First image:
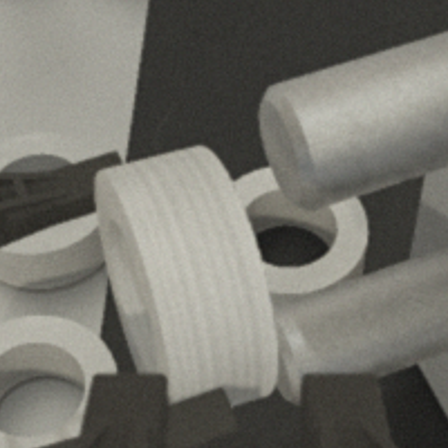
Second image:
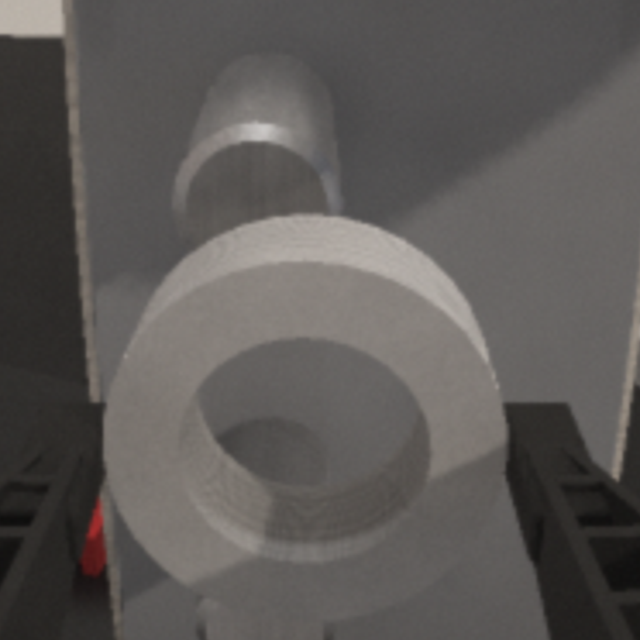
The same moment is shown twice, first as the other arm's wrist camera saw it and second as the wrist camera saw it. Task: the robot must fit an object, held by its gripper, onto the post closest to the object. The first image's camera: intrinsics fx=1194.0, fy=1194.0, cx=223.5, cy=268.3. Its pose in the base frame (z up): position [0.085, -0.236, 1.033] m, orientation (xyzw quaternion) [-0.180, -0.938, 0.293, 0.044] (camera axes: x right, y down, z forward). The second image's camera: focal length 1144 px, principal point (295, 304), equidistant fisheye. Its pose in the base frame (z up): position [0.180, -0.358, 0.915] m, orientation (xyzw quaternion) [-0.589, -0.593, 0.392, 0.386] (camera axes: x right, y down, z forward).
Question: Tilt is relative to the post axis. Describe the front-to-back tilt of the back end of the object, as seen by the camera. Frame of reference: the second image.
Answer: Leaning toward the camera

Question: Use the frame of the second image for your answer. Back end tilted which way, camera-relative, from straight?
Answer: Toward the camera.

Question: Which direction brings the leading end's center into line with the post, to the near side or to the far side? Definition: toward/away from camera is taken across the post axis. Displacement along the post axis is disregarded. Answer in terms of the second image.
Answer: Near side
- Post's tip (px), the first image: (279, 152)
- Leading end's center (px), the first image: (231, 271)
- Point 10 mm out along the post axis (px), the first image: (229, 168)
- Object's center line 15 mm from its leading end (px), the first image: (157, 291)
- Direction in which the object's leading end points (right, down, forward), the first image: [0.94, -0.26, 0.22]
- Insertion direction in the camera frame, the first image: [0.93, -0.31, 0.19]
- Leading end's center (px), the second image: (308, 388)
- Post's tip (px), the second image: (256, 209)
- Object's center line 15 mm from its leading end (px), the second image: (305, 437)
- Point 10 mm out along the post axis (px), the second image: (253, 233)
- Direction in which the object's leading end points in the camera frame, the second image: [0.04, -0.34, 0.94]
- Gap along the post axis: 12.8 mm
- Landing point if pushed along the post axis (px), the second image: (308, 348)
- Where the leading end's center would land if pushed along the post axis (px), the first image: (292, 250)

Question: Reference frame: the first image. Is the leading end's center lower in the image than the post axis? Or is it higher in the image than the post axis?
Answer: Lower

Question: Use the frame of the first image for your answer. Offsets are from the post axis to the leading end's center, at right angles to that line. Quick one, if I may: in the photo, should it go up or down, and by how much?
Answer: Up, 18.3 mm
